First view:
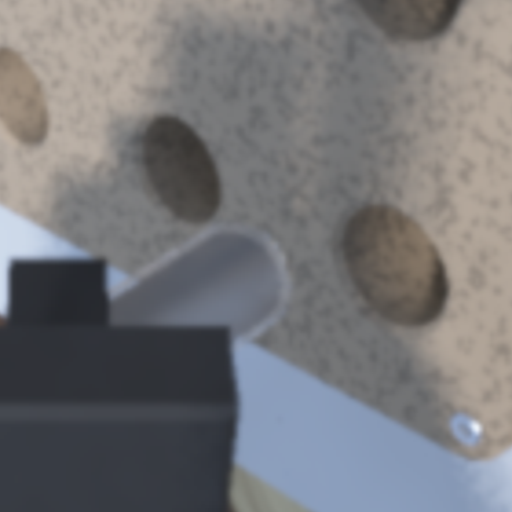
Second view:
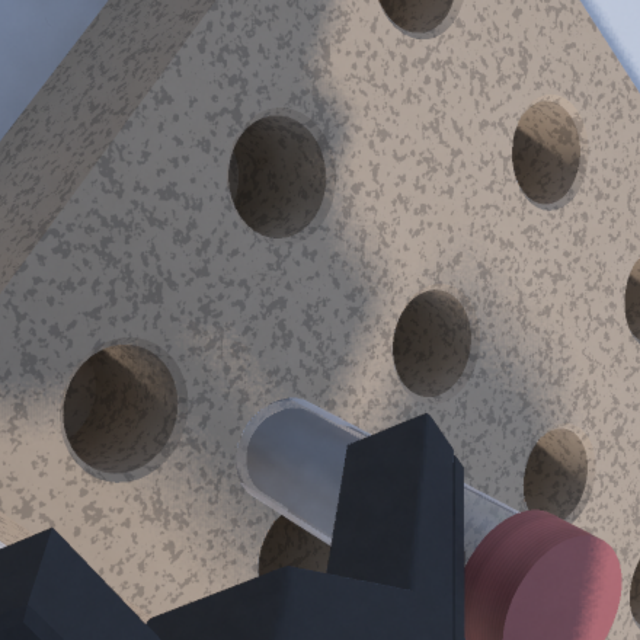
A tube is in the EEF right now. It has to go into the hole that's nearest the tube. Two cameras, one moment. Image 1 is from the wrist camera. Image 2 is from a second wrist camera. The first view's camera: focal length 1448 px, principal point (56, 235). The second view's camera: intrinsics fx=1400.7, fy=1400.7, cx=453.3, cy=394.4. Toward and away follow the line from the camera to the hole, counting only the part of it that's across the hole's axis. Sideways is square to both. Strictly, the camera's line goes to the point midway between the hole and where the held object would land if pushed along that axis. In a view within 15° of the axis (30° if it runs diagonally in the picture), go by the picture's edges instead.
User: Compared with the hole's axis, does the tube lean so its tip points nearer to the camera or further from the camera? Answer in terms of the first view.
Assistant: further

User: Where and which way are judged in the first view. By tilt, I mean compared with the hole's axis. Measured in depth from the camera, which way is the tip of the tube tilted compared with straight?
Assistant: Away from the camera

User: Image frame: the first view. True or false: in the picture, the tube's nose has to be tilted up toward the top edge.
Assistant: False

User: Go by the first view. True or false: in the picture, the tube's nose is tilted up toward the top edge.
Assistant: True

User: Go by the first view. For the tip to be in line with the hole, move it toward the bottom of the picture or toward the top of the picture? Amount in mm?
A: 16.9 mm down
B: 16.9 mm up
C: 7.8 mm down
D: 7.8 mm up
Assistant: C

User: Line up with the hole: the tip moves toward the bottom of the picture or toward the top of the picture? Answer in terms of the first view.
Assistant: down

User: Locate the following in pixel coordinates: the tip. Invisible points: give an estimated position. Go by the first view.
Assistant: (248, 270)

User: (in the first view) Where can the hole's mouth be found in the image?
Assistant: (388, 269)

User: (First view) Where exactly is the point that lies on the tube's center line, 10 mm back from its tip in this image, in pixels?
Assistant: (194, 306)

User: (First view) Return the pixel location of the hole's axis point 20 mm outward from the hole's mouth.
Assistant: (271, 337)

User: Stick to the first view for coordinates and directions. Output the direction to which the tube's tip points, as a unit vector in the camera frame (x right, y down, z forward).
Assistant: [0.67, -0.37, 0.65]

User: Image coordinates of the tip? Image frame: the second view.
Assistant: (278, 447)

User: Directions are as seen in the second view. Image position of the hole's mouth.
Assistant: (126, 410)

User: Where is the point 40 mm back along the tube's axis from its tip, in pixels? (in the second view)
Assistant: (505, 578)

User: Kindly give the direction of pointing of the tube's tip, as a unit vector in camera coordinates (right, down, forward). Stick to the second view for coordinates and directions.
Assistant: [-0.64, -0.29, 0.71]

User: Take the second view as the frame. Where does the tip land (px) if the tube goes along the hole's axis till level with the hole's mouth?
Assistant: (181, 423)

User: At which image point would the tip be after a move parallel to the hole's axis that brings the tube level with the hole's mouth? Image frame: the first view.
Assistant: (368, 205)

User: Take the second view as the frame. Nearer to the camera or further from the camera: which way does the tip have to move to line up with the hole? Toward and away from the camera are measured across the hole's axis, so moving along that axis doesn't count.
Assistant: nearer

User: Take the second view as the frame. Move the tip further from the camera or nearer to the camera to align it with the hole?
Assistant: nearer
